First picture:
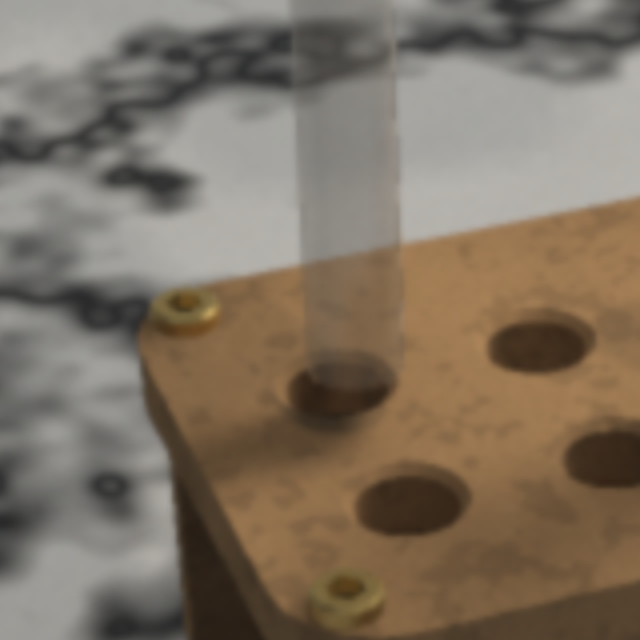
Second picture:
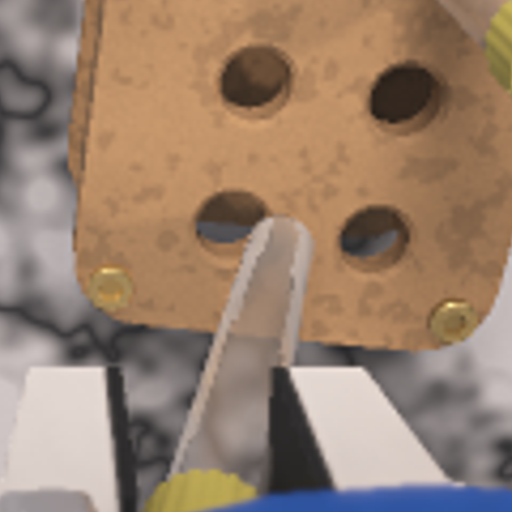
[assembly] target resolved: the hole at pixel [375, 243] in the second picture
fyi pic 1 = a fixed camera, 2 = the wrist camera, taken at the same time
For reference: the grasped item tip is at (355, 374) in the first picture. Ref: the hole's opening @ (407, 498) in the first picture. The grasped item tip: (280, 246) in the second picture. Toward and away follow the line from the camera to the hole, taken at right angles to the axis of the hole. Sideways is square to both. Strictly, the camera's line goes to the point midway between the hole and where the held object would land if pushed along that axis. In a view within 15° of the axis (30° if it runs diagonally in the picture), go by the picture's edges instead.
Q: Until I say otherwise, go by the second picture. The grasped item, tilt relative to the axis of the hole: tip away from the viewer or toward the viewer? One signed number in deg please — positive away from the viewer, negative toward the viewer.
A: +11
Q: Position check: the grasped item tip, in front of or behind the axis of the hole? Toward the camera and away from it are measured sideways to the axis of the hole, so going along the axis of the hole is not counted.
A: in front
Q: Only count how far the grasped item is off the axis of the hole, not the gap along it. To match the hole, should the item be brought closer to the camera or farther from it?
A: Farther
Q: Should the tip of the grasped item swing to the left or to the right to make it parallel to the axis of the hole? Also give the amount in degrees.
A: 8 degrees left
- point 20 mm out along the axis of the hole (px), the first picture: (399, 301)
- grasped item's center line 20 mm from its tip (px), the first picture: (347, 154)
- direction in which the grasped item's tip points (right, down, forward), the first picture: [0.00, 0.90, 0.44]
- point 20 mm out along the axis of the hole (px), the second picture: (406, 306)
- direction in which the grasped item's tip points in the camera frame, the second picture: [0.21, -0.36, 0.91]
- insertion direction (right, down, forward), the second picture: [0.00, -0.47, 0.88]
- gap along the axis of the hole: 4 mm
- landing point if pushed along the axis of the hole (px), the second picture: (275, 233)
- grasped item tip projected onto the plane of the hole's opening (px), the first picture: (357, 416)
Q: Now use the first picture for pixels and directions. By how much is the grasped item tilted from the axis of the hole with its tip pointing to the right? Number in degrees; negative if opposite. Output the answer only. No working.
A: 0
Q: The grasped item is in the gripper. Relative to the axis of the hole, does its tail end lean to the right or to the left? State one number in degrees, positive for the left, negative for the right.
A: 0
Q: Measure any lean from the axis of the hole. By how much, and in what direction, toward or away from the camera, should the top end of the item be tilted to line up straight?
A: 14° toward the camera
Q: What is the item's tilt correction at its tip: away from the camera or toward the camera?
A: The tip needs 14° away from the camera.
